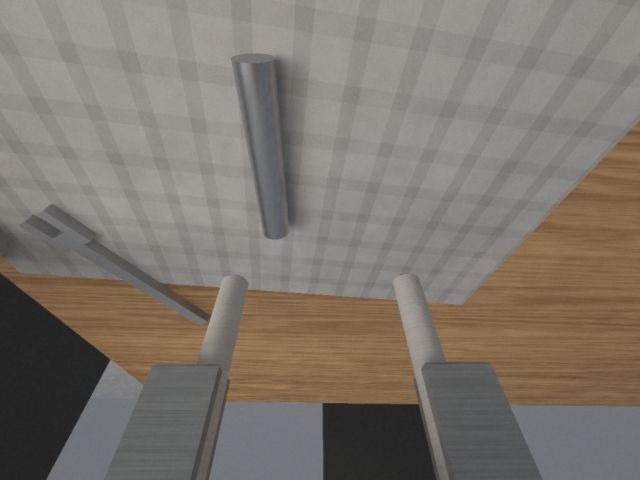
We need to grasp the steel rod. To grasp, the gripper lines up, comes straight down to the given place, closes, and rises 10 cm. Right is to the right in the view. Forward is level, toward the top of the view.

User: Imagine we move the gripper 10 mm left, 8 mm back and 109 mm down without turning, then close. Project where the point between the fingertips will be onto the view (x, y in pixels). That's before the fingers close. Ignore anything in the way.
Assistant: (306, 165)

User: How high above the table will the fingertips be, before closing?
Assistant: 11 mm

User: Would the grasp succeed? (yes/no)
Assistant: no

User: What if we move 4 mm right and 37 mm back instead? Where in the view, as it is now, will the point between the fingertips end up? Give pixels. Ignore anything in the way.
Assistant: (328, 320)

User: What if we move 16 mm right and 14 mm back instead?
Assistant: (355, 295)

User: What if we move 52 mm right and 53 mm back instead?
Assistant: (411, 334)

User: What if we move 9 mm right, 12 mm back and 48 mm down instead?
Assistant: (336, 224)

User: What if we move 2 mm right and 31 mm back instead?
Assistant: (324, 315)

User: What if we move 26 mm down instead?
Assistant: (321, 236)

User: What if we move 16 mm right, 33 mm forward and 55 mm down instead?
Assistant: (352, 148)

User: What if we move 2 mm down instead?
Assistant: (320, 273)
